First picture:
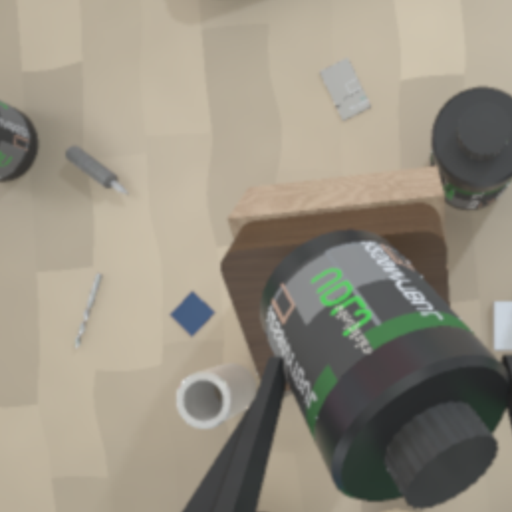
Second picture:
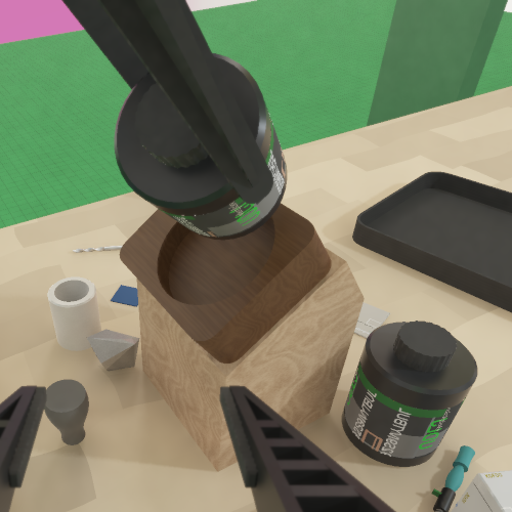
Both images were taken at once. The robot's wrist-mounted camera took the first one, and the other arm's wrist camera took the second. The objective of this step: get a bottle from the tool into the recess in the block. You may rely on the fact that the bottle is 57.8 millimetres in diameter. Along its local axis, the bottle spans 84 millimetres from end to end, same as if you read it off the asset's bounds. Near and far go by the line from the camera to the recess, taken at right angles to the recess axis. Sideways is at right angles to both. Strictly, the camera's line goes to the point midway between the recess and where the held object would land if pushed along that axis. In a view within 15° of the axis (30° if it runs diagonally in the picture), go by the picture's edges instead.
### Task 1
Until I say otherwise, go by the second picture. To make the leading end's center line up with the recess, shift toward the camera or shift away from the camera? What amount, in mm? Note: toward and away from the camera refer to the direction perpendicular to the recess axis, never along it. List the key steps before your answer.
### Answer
The second picture: leading end at [226, 182], recess at [212, 247]
The first picture: leading end at [334, 295], recess at [358, 317]
Let g be the gap along the axis, d the offset away from the second picture's camera, and s the offset to the right in the second picture
s ≈ 25.0 mm
In the second picture it looks 20.3 mm out along the axis: 0.68 g + 0.73 d - 0.05 s = 20.3
In the first picture it looks -9.6 mm across the axis (right is positive): -1.0 d - 0.03 s = -9.6
Solving: g = 22.2 mm, d = 8.8 mm
Final answer: Toward, 8.8 mm

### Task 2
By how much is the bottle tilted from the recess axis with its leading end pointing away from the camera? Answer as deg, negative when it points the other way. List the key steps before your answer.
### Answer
If it were straight, the bottle would be seen about 48° from end-on
It's seen about 20° from end-on
Its rear end leans 48 - 20 = 28° toward the camera, so its leading end points away from the camera
Final answer: 28
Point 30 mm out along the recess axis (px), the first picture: [353, 361]
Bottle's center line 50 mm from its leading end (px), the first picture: [395, 386]
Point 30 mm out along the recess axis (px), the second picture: [185, 214]
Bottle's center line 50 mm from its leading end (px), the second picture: [199, 148]
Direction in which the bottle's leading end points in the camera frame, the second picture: [0.39, 0.04, 0.92]
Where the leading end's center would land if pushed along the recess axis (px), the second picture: [244, 208]
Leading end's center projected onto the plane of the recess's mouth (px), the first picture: [339, 267]
